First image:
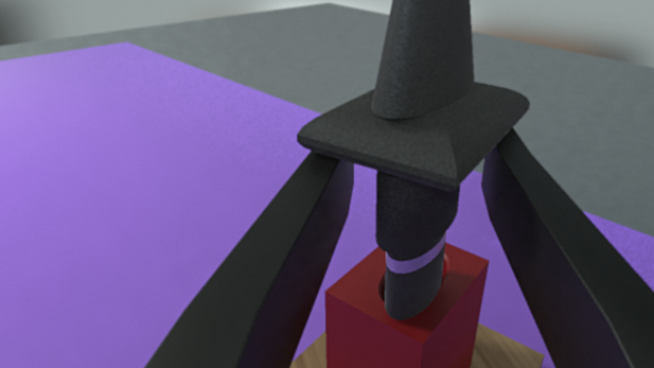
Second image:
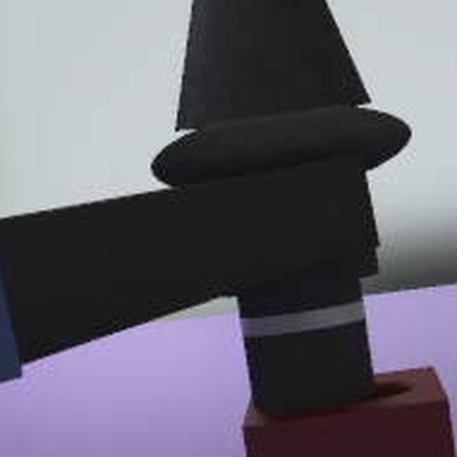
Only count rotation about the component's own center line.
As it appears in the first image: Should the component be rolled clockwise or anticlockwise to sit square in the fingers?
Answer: anticlockwise
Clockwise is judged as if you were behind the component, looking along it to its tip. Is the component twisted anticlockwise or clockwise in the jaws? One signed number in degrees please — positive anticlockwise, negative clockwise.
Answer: -28
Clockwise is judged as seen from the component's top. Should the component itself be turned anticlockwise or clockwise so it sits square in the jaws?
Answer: anticlockwise
